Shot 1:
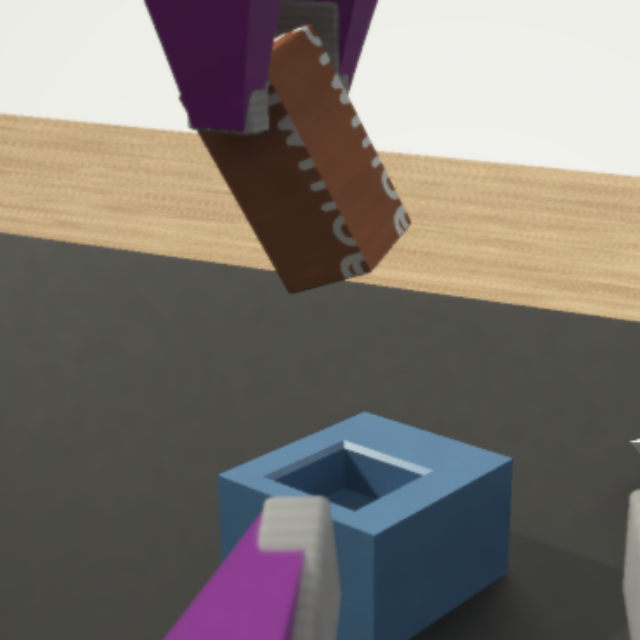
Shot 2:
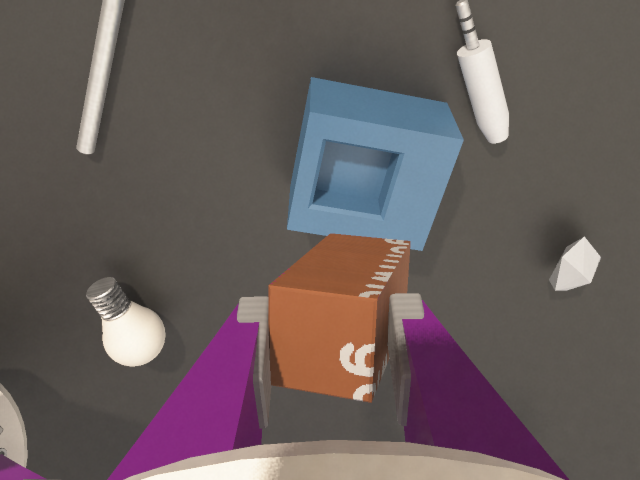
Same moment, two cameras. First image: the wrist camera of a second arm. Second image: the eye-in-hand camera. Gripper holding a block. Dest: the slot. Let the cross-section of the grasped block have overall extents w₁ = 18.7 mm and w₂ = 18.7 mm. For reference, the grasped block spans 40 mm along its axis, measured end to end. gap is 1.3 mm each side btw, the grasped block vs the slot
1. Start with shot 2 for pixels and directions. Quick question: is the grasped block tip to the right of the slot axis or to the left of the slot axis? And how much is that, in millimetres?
Right, 1.0 mm
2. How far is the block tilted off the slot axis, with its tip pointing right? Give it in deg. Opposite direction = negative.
14
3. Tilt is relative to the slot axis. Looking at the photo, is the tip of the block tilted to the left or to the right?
To the right.
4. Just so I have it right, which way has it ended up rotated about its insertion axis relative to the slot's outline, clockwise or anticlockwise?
Anticlockwise
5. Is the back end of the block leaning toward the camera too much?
Yes
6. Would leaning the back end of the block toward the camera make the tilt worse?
Yes
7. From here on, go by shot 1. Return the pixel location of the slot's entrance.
(348, 473)
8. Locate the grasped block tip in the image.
(351, 259)
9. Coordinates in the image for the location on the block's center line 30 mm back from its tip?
(273, 112)
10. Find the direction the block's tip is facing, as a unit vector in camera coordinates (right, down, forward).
[0.42, 0.81, 0.41]
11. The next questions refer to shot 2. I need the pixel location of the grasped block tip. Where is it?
(368, 275)
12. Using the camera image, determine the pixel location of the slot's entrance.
(354, 181)
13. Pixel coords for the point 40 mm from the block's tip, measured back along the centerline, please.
(319, 344)
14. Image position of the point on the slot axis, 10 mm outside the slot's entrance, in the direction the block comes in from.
(356, 199)
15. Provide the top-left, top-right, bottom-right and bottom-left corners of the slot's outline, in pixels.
(326, 142), (399, 155), (380, 217), (312, 206)
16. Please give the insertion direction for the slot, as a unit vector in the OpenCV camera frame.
[0.00, -0.59, 0.81]
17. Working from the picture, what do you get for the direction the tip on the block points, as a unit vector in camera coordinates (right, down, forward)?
[0.28, -0.24, 0.93]
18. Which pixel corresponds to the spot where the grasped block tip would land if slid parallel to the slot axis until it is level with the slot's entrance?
(358, 182)
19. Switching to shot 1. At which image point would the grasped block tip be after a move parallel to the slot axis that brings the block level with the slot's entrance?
(352, 471)
